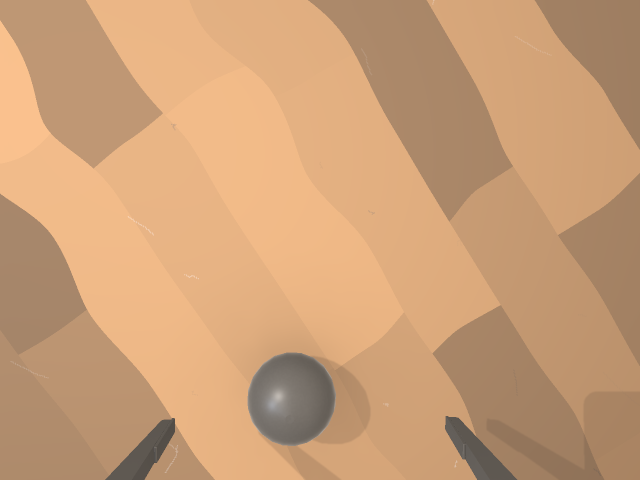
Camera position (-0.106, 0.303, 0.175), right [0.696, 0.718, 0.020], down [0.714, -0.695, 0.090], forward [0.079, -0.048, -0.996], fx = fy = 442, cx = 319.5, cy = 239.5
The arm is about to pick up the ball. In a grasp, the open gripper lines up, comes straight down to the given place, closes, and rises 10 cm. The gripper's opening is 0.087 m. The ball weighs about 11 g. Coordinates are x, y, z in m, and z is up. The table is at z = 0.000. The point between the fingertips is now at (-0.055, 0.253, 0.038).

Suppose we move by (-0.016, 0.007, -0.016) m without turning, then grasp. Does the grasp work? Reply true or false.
false
